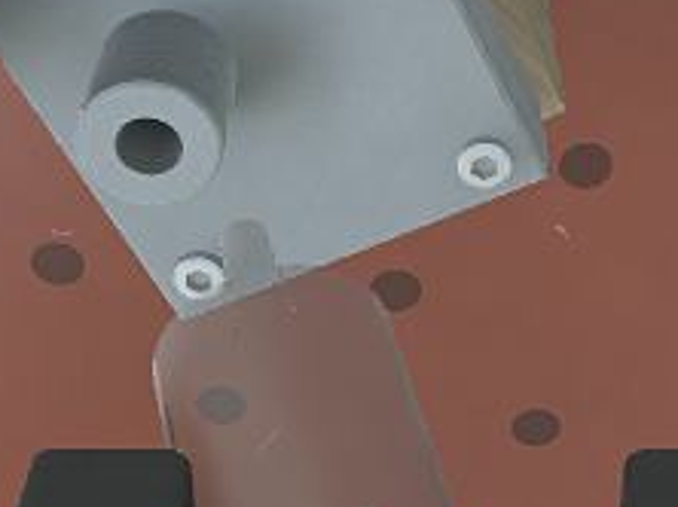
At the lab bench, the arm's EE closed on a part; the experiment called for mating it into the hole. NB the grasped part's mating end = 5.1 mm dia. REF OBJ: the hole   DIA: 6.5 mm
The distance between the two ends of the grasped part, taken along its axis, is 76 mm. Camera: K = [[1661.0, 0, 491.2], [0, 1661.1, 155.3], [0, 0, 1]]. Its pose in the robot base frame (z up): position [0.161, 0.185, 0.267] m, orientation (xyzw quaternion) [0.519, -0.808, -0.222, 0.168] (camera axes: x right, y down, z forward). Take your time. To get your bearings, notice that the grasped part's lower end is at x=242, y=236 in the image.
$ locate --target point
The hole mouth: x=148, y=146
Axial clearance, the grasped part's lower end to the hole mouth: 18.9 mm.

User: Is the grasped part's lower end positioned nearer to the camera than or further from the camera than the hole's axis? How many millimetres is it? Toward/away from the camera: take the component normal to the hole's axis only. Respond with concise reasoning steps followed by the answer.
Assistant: Tip at x=242, y=236, hole at x=148, y=146
Gap along the axis ≈ 18.9 mm
Pushed straight in, it lands at x=259, y=123
Its miss has a component of 44.4 px nearer to the camera
Scale that way ≈ 8.86 px/mm
Offset = 44.4 / 8.86 = 5.0 mm
=> nearer, 5.0 mm
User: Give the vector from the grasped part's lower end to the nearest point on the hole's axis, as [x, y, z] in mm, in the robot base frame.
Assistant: [2.2, 10.8, 0.0]
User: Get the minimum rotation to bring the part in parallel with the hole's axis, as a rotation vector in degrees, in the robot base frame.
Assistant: [-10, 13, 0]
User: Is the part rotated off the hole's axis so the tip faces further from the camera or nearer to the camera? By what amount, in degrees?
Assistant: nearer, 5°
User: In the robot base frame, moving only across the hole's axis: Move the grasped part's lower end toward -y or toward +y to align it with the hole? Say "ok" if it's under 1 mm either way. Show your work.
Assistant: Move to the right ≈ -9.8 mm, along [-0.63, -0.78, 0.00]
Move further from the camera ≈ 5.0 mm, along [-0.78, 0.63, 0.00]
y: -9.8 × -0.78 + 5.0 × 0.63 = 10.8 mm
=> +y
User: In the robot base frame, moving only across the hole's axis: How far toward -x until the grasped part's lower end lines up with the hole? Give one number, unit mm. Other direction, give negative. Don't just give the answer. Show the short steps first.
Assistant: Move to the right ≈ -9.8 mm, along [-0.63, -0.78, 0.00]
Move further from the camera ≈ 5.0 mm, along [-0.78, 0.63, 0.00]
x: -9.8 × -0.63 + 5.0 × -0.78 = 2.3 mm
=> -2.3
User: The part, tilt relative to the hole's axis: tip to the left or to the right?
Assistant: left
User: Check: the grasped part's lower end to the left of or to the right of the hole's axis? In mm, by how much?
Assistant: right, 9.8 mm
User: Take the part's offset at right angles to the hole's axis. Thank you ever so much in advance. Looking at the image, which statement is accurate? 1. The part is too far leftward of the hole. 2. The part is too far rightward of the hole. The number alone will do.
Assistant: 2
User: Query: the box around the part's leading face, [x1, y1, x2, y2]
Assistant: [219, 219, 266, 254]
